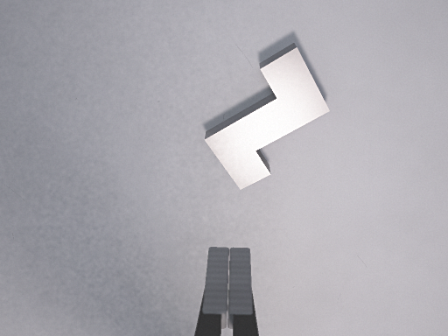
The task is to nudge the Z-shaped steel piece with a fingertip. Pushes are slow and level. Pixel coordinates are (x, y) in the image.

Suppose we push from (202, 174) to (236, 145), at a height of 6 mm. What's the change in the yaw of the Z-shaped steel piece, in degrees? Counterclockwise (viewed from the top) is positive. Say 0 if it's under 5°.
0
